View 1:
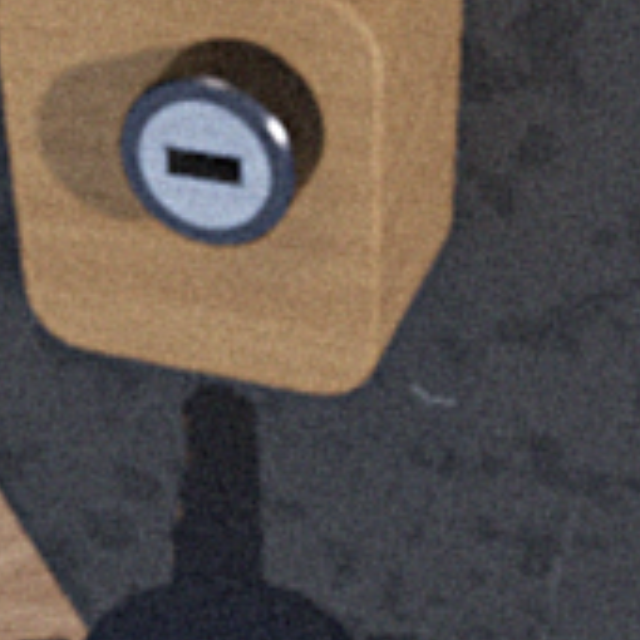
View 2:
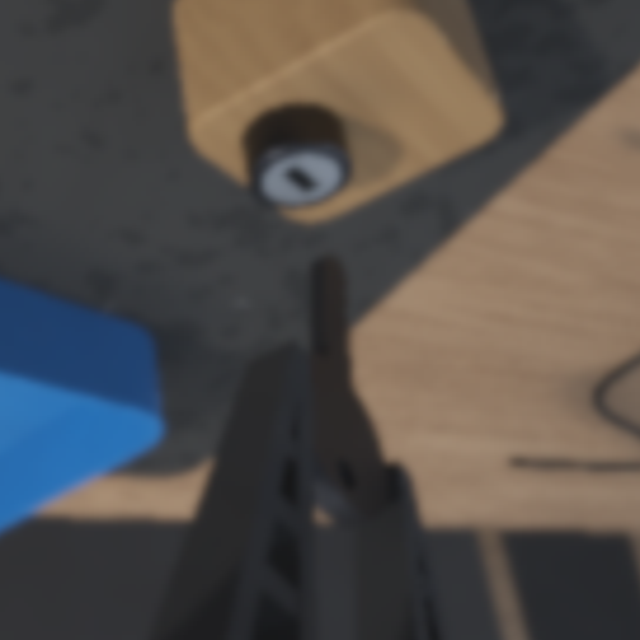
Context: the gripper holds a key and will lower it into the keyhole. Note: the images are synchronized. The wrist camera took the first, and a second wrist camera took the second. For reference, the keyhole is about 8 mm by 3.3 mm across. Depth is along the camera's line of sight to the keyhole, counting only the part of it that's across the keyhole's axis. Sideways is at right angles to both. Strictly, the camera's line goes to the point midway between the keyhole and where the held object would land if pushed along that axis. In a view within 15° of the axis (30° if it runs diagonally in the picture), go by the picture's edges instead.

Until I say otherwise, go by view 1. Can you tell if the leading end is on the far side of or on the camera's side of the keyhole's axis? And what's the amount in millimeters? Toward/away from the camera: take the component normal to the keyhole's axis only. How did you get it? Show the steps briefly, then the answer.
View 1: leading end at (214,395), keyhole at (204,166)
View 2: leading end at (331,262), keyhole at (301,179)
Let g be the gap along the axis, d the offset away from view 1's camera, and s the offset to the right in view 1
s ≈ 12.9 mm
In view 1 it looks 14.5 mm out along the axis: 0.58 g + 0.81 d - 0.05 s = 14.5
In view 2 it looks 12.8 mm out along the axis: 0.81 g + 0.06 d - 0.58 s = 12.8
Solving: g = 25.0 mm, d = 0.8 mm
Answer: far side, 0.8 mm

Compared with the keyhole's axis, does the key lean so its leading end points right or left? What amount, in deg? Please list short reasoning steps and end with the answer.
Leading end at (214,395)
20 mm back along its center line: (216,555)
If it were straight, that would be at (119,537)
The difference has a component of 87.5 px right
At about 12.9 px/mm, that's 87.5 / 12.9 = 6.8 mm
Its rear end leans asin(6.8 / 20) = 20° that way, so its leading end points left
Answer: left, 20°

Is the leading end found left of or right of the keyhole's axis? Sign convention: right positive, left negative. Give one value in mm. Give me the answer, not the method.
12.9
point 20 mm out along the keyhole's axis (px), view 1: (119,271)
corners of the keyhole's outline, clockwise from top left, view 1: (164,144), (243,156), (244,187), (166,175)
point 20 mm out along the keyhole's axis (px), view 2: (321,279)
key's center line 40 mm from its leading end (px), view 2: (333,473)
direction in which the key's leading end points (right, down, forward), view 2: [-0.02, -0.64, 0.77]
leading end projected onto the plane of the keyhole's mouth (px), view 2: (304,130)
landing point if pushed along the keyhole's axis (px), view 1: (309,251)

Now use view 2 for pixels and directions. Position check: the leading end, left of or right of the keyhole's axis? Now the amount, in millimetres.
right, 2.0 mm

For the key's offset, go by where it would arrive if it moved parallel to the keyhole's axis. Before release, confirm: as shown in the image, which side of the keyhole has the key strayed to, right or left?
Right
